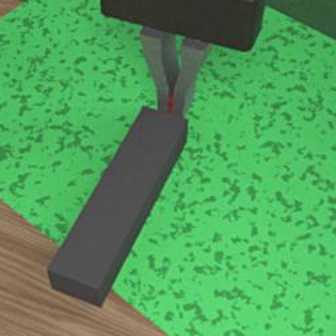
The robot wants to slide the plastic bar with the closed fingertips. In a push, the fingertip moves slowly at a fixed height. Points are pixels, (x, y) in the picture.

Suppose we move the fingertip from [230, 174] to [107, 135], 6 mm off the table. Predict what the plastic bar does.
It slides, and turns counterclockwise by about 40° (seen from above).

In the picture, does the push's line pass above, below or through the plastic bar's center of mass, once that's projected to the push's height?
Above it

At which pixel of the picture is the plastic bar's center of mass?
[123, 199]

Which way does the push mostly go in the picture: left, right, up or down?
left
